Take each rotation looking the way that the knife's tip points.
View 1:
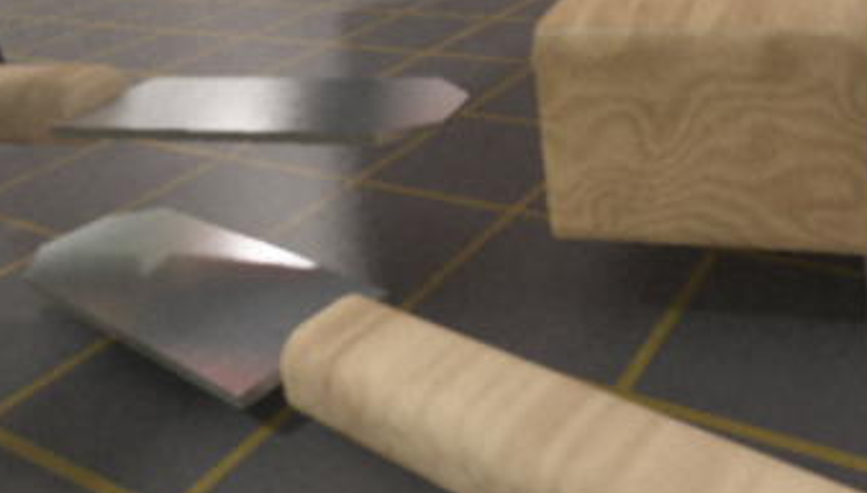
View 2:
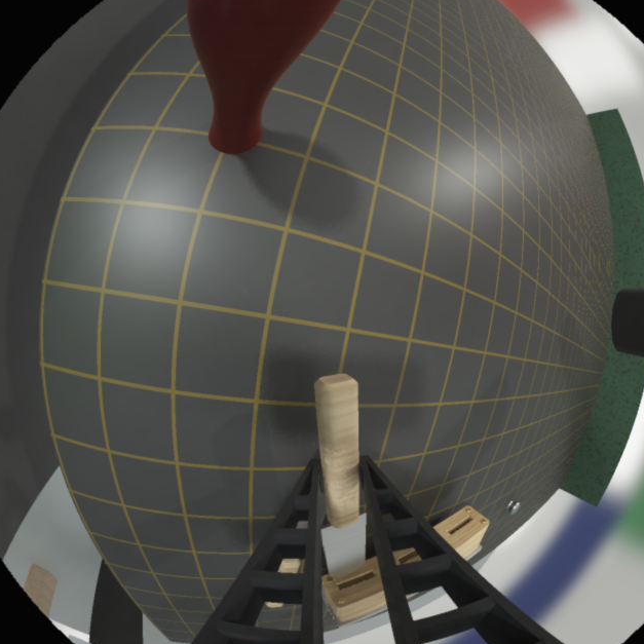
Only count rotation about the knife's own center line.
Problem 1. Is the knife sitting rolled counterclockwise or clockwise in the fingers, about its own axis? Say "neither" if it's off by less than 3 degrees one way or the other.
Counterclockwise

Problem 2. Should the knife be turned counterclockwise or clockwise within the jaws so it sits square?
Clockwise
